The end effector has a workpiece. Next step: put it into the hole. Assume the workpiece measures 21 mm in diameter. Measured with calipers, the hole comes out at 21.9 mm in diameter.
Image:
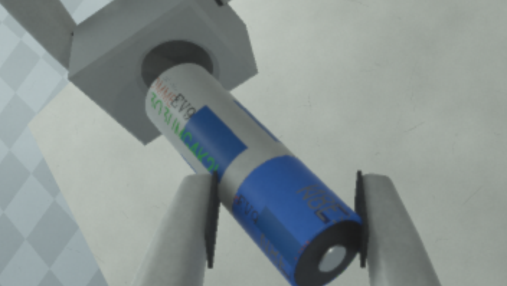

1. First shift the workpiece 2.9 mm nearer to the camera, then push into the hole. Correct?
Not yet. That move goes the wrong way. Tilt the workpiece's back end 25° to the left, pivoting on its tip. Shift the workpiece 2.9 mm further from the camera. Then guide it straight in.
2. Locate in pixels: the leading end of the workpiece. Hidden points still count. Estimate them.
x=178, y=95
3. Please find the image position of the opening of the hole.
x=177, y=73
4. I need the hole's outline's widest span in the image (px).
73 px
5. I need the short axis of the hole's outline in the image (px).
58 px
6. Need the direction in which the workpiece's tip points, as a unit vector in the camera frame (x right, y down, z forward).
[-0.59, -0.48, 0.65]
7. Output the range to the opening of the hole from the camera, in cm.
20.8 cm
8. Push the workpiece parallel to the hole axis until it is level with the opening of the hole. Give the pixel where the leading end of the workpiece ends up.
x=176, y=65
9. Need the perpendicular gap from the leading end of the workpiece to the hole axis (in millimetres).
2.9 mm
